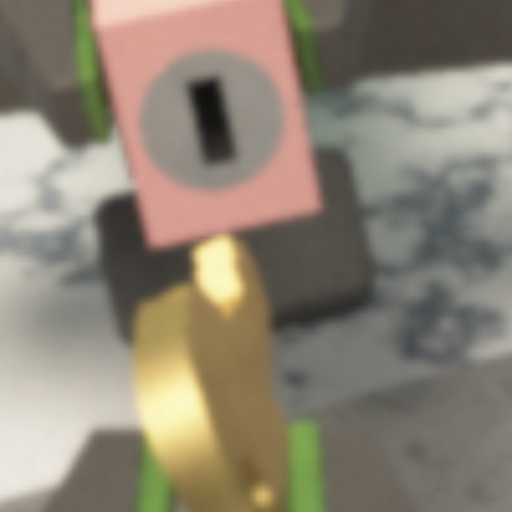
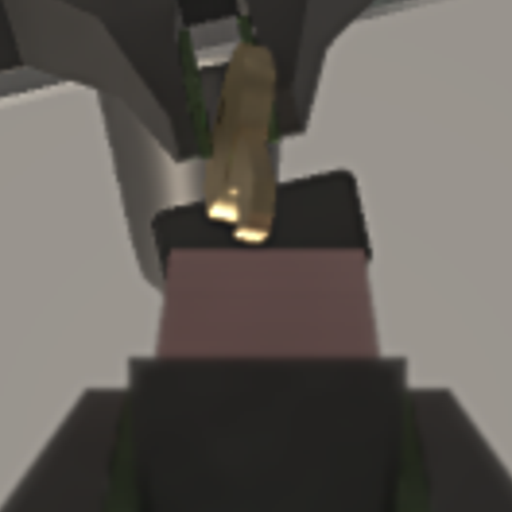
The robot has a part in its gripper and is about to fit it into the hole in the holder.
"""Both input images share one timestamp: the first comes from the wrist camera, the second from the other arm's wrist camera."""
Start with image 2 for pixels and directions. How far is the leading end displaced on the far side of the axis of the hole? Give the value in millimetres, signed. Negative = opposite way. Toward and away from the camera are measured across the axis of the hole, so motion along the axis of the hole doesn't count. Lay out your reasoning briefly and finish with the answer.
Leading end at (258, 223), hole at (267, 360)
Gap along the axis ≈ 26.2 mm
Pushed straight in, it lands at (256, 341)
Its miss has a component of 18.9 px to the near side
Scale that way ≈ 9.8 px/mm
Offset = 18.9 / 9.8 = 1.9 mm
So: -1.9
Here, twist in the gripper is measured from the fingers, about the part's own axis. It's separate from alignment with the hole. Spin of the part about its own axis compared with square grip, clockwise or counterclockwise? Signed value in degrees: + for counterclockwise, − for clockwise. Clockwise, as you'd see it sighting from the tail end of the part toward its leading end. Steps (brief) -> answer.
Across its leading end, its midline runs from (246, 221) to (270, 226)
Square in the fingers, that would run from (246, 226) to (270, 220)
So it's rolled about 27° counterclockwise
So: 27
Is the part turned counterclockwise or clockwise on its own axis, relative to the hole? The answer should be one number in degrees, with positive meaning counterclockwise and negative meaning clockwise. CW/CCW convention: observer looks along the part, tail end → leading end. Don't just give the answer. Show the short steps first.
Across its leading end, its midline runs from (246, 221) to (270, 226)
Matched to the hole, that would run from (246, 224) to (270, 223)
So it's rolled about 15° counterclockwise
So: 15
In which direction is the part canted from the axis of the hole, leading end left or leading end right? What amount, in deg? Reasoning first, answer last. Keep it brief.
Leading end at (258, 223)
30 mm back along its center line: (237, 129)
If it were straight, that would be at (259, 128)
The difference has a component of 23.0 px left
At about 7.92 px/mm, that's 23.0 / 7.92 = 2.9 mm
Its tail end leans asin(2.9 / 30) = 6° that way, so its leading end points right
So: 6° right
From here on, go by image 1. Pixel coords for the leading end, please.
(232, 258)
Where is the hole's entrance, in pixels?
(212, 121)
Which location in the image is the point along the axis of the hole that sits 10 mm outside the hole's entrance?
(221, 160)
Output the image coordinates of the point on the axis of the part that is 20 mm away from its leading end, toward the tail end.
(232, 379)
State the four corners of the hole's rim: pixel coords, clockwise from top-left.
(184, 82), (220, 74), (238, 160), (204, 167)
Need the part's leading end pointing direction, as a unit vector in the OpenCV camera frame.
[-0.01, -0.55, 0.83]
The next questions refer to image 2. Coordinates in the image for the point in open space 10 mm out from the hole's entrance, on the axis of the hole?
(267, 309)
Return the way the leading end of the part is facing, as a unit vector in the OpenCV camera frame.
[0.10, 0.56, -0.82]
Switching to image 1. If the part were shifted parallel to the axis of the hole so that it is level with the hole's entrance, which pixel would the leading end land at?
(206, 143)
